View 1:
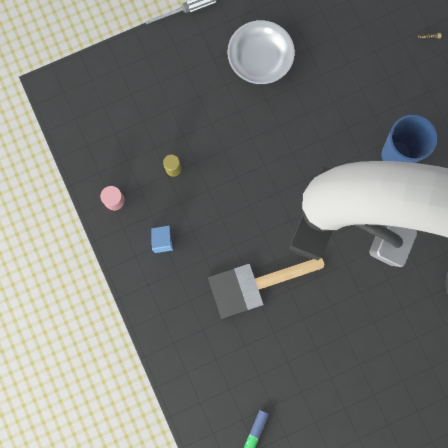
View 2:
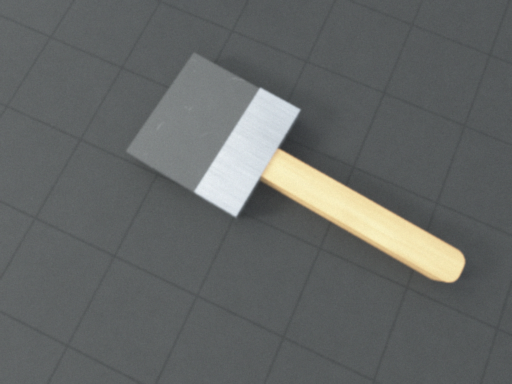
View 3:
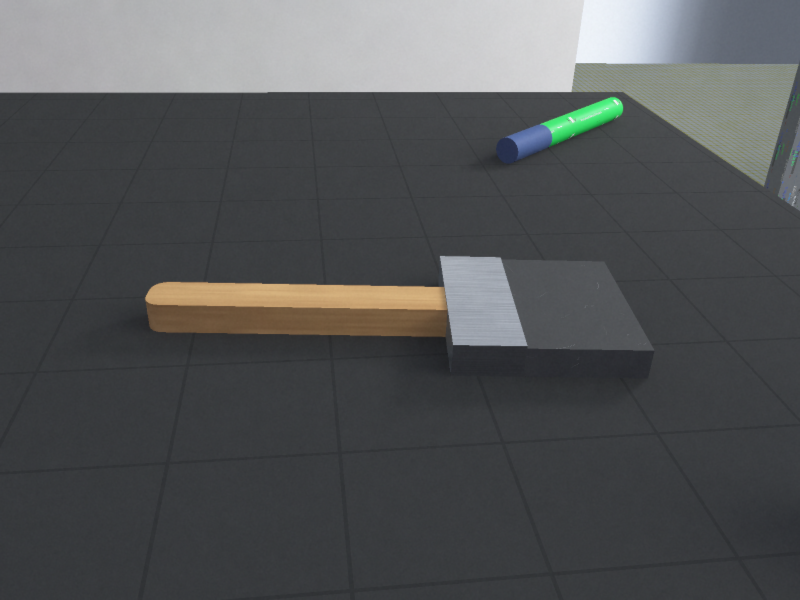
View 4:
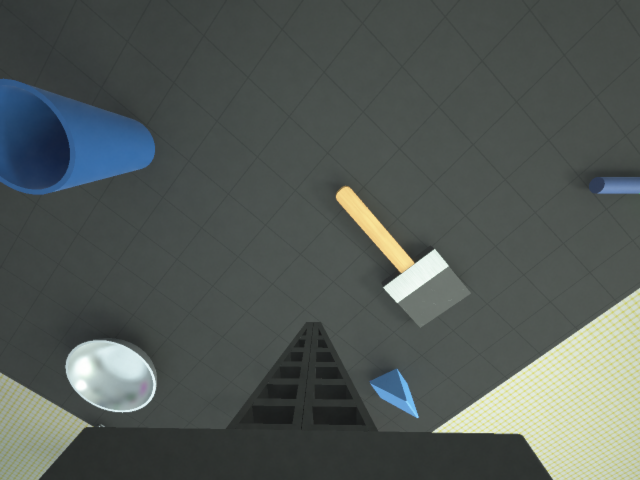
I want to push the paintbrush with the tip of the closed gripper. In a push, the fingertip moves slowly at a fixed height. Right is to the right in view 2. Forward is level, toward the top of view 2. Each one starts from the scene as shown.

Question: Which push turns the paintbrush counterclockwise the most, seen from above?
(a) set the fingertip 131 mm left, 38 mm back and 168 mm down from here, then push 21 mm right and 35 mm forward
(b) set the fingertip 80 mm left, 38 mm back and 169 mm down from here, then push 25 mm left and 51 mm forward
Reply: (b)

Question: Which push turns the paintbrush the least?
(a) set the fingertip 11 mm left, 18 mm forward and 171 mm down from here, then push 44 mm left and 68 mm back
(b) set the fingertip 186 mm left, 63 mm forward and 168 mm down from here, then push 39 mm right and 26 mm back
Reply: (b)

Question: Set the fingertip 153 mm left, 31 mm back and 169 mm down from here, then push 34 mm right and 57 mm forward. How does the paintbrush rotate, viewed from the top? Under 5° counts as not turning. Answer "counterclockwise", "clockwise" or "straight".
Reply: clockwise

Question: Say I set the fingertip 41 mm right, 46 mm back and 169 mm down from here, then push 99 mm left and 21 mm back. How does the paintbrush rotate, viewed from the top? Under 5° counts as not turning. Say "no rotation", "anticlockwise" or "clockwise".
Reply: clockwise

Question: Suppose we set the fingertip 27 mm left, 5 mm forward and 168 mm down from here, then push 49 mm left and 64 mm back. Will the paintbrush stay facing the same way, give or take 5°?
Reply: No.

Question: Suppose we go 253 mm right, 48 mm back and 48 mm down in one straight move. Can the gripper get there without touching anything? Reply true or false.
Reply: true

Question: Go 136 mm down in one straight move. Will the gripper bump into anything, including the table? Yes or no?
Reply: No

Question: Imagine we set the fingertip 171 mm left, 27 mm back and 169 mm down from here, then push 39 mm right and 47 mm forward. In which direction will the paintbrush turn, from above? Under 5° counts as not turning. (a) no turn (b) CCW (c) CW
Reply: c

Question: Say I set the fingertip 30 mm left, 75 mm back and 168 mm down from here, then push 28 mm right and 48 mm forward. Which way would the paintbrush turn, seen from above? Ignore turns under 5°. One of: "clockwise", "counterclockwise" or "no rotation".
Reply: counterclockwise

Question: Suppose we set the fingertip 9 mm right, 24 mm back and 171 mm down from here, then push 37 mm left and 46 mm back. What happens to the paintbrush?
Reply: It slides, and turns clockwise by about 20° (seen from above).
